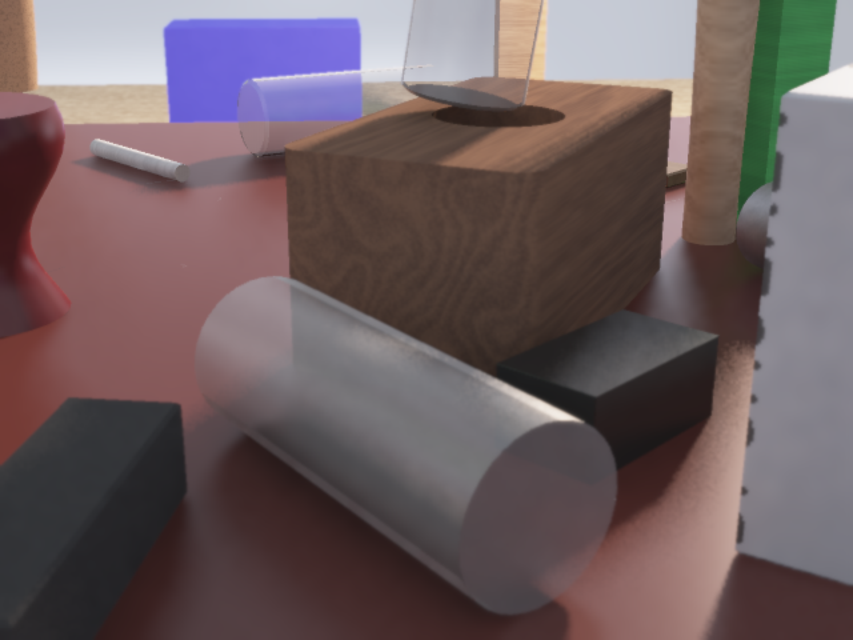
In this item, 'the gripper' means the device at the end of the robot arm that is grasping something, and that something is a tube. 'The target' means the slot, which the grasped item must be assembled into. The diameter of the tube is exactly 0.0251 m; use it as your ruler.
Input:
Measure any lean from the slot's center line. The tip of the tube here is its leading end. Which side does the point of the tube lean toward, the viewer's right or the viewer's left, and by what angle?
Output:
The viewer's left, 9.0°
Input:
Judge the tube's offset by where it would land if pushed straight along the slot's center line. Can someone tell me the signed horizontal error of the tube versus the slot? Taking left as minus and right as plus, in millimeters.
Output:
-7 mm
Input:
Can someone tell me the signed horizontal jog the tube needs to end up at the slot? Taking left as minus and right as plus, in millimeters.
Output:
+7 mm
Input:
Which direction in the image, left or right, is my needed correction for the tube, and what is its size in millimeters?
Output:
Right, 7 mm
